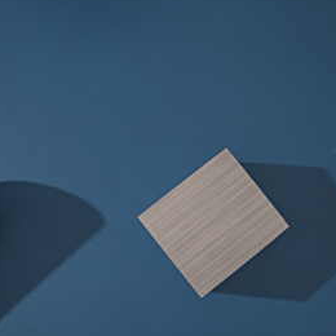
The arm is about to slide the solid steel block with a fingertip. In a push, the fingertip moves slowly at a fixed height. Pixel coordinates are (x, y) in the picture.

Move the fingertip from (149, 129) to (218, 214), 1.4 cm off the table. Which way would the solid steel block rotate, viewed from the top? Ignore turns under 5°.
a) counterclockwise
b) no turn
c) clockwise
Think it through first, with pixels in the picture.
In the picture, it goes mostly down.
The center of mass is at (212, 223).
The push's line passes right of the center of mass.
Pushing down, right of the center of mass, turns it clockwise.
Answer: c
